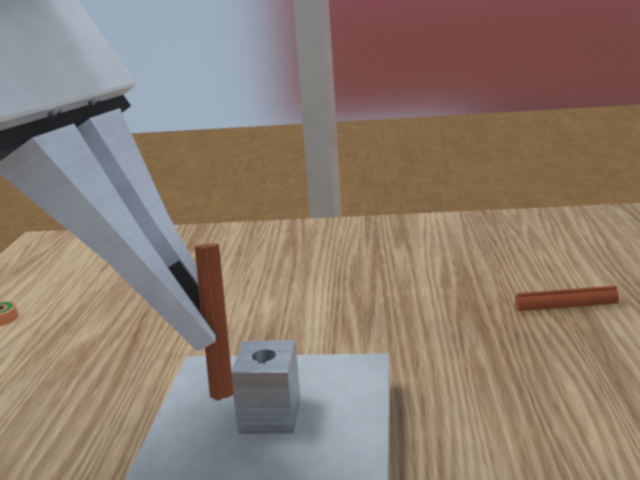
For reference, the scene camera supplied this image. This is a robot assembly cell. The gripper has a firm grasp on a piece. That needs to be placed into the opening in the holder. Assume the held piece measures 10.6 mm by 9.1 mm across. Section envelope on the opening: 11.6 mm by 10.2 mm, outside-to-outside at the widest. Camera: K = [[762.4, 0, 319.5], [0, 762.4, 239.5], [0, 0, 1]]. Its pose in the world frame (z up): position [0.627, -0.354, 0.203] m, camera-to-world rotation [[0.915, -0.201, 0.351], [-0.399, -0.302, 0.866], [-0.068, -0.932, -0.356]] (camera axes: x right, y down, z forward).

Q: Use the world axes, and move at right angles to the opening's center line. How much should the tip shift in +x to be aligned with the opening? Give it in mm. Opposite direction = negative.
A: 24.7

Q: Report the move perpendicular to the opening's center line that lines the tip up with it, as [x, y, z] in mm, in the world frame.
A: [24.7, 22.2, 0.0]

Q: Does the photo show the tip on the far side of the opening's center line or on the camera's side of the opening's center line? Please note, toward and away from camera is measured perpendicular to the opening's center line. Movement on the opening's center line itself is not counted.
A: Camera's side

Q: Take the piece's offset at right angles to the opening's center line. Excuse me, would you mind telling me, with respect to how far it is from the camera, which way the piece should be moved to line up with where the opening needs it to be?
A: Farther from the camera

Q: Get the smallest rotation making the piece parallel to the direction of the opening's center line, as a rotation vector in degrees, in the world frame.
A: [12, -4, 0]

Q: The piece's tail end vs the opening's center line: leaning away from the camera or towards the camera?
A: Away

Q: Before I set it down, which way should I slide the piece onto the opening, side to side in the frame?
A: Right
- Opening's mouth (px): (264,355)
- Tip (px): (221,394)
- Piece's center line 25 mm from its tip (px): (215,330)
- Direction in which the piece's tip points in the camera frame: [0.08, 0.99, 0.15]
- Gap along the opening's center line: 1.3 mm
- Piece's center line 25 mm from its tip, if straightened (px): (214,335)
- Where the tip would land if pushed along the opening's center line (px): (222,397)
